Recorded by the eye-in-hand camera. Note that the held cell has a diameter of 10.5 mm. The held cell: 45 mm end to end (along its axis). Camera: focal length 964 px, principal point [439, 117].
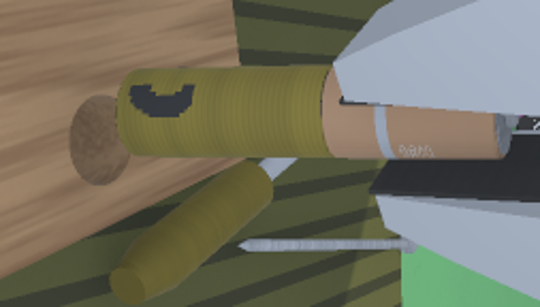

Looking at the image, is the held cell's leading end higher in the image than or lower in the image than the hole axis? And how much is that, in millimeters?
3.3 mm higher
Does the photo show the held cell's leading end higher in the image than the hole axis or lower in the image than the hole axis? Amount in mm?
3.3 mm higher
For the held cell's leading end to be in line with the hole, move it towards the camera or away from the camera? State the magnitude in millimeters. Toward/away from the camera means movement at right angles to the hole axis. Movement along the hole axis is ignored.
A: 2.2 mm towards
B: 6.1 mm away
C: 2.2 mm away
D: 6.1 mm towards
C
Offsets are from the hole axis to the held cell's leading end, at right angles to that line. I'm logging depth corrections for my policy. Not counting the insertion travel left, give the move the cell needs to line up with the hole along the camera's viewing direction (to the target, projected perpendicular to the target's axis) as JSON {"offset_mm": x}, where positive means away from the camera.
{"offset_mm": 2.2}
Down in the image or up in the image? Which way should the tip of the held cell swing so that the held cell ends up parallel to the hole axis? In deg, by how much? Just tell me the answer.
1 degree up
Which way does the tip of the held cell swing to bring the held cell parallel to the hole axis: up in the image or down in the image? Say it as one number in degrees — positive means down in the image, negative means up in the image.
-1
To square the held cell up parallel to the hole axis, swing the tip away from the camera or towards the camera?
Away
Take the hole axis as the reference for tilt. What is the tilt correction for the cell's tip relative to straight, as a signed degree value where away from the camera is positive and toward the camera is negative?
+8°
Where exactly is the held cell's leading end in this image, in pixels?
[138, 112]
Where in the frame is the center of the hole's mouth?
[102, 140]
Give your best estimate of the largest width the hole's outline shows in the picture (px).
91
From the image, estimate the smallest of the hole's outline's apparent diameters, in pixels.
63
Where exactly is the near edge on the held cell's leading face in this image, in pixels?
[113, 111]
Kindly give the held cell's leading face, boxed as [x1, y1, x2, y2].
[114, 70, 160, 155]
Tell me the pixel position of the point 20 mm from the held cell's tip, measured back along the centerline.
[296, 111]
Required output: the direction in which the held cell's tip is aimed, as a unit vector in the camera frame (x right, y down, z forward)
[-0.97, 0.00, 0.24]
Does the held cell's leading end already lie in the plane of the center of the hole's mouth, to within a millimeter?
No
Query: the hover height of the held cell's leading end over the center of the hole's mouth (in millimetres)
7.1
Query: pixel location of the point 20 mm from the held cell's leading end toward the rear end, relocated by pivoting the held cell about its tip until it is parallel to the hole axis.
[285, 113]
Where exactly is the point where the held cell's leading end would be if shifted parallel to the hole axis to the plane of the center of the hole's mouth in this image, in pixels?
[90, 112]
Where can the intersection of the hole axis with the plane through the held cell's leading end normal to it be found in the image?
[149, 140]
